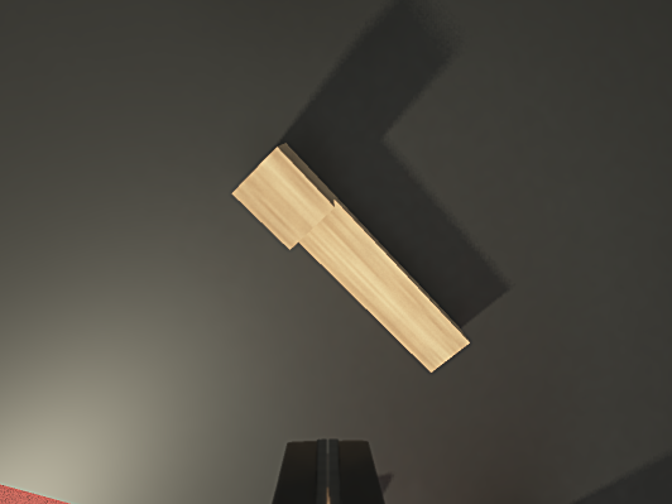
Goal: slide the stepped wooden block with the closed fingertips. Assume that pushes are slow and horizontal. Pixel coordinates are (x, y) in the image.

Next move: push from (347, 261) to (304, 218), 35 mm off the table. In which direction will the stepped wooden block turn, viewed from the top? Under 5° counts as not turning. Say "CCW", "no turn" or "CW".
no turn
